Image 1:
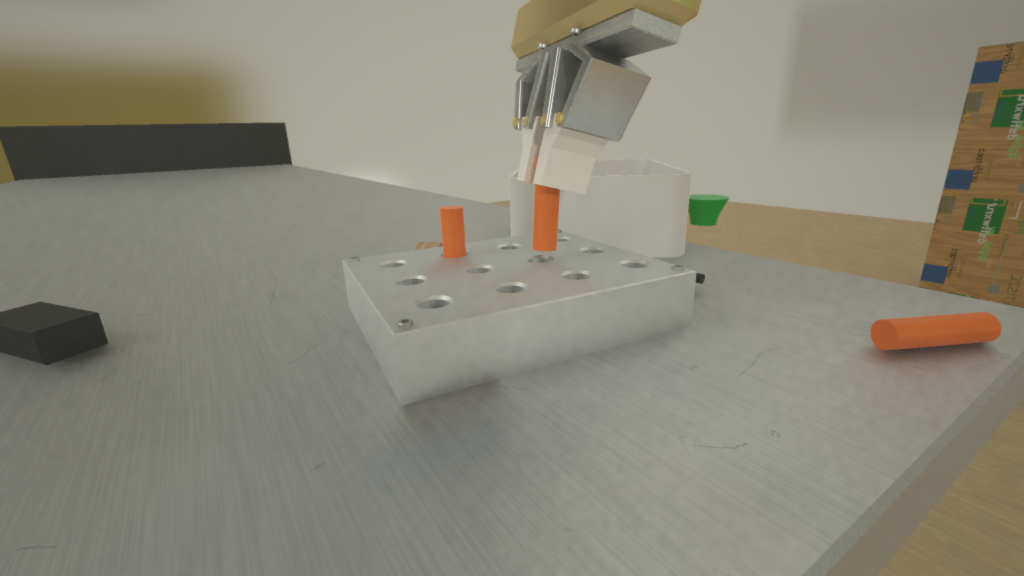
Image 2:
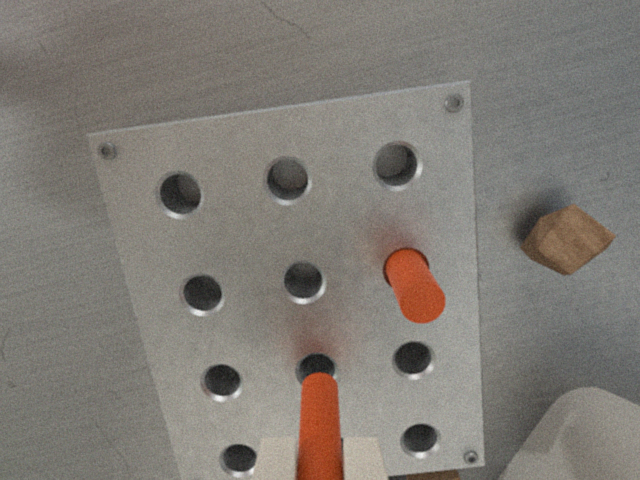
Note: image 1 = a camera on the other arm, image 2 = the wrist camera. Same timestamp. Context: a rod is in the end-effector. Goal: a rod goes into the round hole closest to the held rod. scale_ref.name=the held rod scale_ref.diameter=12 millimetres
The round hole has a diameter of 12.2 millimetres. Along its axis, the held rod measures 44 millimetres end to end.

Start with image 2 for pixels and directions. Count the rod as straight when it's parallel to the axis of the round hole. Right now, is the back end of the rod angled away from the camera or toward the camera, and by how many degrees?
Away from the camera, 3.8 degrees
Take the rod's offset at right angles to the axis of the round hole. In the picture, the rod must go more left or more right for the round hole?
More left
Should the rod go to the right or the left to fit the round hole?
It should go to the left.
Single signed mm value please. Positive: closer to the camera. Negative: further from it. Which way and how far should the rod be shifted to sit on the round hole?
3
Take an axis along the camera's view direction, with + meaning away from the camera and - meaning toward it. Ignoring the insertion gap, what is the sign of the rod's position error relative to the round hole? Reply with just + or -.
+
